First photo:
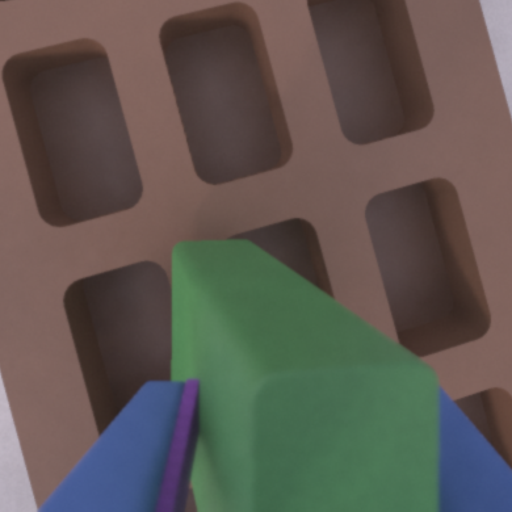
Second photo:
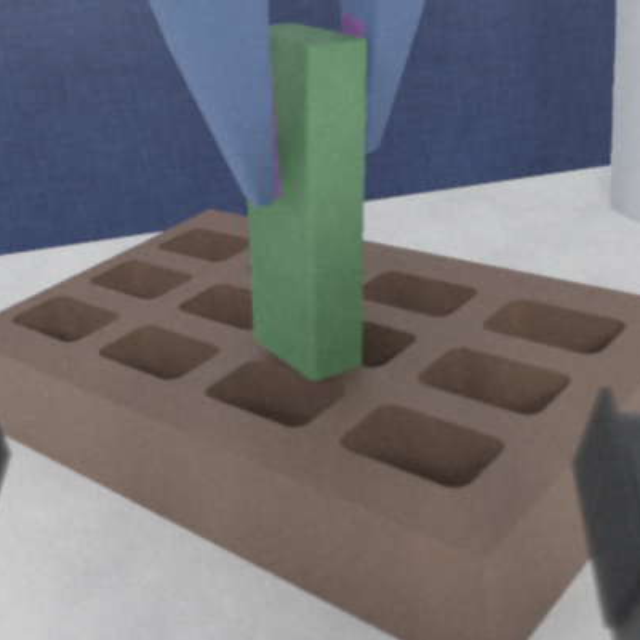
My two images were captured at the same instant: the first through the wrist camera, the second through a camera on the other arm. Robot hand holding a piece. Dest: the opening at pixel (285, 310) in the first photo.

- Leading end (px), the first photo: (213,318)
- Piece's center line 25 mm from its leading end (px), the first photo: (235,356)
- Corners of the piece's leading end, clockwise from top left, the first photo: (172,241), (254,238), (253,393), (171,400)
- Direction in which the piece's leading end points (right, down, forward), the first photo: [-0.25, 0.00, 0.97]
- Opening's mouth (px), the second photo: (349,338)
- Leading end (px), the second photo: (306,351)
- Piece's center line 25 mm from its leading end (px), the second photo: (304,263)
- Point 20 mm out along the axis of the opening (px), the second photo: (340,272)
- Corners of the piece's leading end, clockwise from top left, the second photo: (251,338), (300,323), (365,365), (313,382)
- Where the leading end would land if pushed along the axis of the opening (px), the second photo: (307,359)
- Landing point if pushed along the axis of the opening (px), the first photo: (213,315)

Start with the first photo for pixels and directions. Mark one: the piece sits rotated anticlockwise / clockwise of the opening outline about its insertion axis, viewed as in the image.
clockwise

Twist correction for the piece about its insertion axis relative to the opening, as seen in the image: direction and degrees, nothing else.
counterclockwise 15.3°

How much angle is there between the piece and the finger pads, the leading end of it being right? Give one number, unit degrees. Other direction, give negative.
-14.4

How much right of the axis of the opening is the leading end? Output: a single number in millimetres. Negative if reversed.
-14.4

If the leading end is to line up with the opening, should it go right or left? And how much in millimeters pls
14.4 mm right

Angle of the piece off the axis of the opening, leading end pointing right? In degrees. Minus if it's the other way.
-7.0

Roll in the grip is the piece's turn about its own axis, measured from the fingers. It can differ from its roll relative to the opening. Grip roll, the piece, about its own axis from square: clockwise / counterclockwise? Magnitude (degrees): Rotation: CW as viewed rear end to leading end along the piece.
0.4° clockwise

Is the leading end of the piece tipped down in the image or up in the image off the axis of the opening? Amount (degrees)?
2.3° up

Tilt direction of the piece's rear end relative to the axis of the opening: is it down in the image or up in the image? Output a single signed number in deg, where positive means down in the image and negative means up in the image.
2.3
